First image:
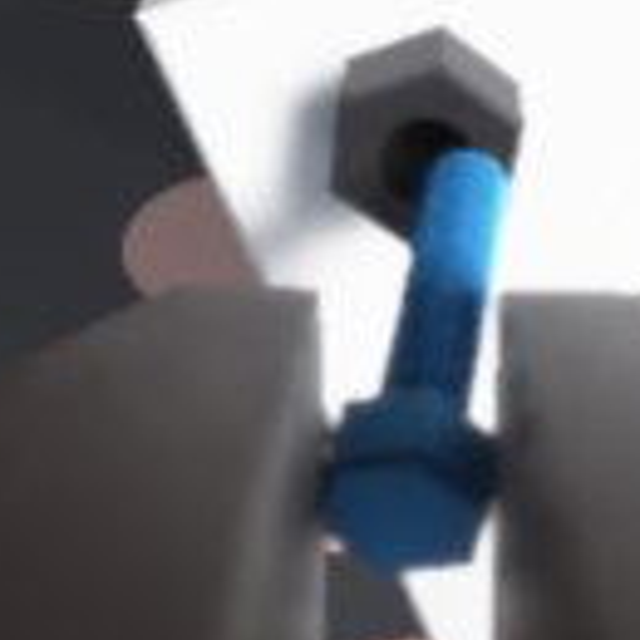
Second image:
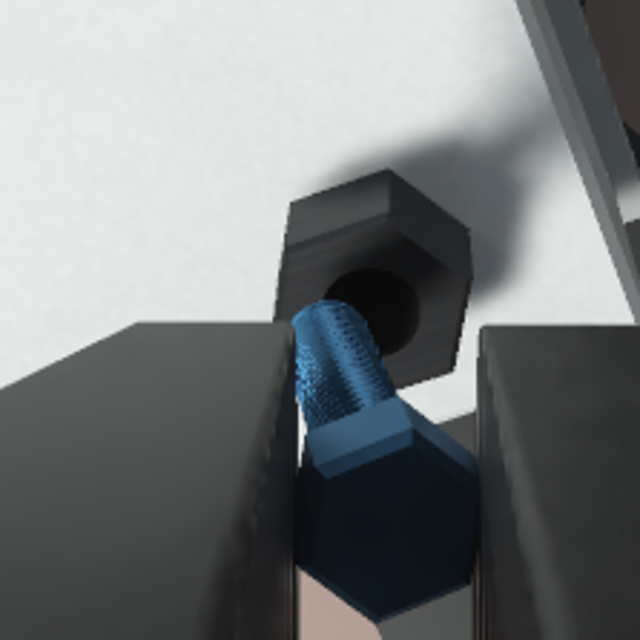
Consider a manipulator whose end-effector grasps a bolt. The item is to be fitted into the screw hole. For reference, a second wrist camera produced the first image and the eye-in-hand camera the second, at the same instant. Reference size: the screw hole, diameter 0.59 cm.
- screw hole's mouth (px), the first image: [426, 162]
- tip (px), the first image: [468, 184]
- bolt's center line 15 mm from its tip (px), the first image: [430, 369]
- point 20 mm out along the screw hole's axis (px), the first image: [429, 353]
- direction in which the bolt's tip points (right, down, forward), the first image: [0.17, -0.51, 0.85]
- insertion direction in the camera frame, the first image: [0.01, -0.35, 0.94]
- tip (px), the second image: [327, 340]
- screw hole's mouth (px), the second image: [370, 313]
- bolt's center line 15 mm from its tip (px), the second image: [363, 443]
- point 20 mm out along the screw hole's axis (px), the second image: [365, 519]
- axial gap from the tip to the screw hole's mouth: 3 mm
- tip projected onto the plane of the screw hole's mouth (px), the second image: [328, 315]
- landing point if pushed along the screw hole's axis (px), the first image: [467, 160]
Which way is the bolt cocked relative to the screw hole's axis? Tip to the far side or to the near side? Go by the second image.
far side
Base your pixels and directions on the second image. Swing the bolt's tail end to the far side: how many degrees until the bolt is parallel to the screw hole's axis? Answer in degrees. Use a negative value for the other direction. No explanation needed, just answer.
11
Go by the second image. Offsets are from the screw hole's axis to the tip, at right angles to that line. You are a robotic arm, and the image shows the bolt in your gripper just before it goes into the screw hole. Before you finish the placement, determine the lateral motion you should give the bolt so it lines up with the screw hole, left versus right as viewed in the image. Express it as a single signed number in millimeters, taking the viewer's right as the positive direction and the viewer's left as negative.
+2 mm
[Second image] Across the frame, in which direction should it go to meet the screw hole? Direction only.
right
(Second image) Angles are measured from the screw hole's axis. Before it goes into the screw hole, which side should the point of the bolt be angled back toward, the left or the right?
It should be angled back toward the right.
